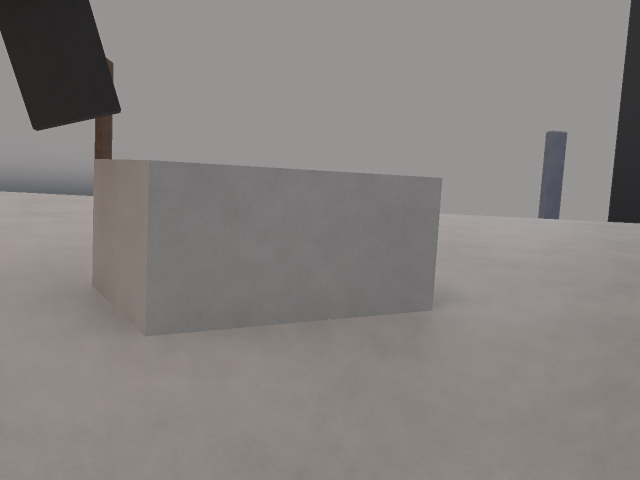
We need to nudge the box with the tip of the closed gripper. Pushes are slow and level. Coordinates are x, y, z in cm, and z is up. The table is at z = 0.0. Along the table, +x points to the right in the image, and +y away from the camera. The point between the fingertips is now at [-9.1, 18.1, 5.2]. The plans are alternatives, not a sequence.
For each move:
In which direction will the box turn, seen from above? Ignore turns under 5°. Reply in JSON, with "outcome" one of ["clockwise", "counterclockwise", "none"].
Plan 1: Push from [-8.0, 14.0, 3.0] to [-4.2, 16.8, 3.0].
{"outcome": "counterclockwise"}
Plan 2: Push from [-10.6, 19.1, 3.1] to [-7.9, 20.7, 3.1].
{"outcome": "clockwise"}
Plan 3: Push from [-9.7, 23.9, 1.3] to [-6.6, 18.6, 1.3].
{"outcome": "counterclockwise"}
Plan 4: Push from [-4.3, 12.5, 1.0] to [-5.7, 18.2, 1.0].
{"outcome": "clockwise"}
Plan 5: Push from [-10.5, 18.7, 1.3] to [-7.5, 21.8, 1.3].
{"outcome": "clockwise"}
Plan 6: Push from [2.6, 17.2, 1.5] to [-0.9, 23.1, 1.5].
{"outcome": "counterclockwise"}
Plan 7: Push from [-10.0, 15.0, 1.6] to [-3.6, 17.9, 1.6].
{"outcome": "counterclockwise"}
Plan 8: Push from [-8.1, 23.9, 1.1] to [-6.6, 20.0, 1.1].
{"outcome": "counterclockwise"}
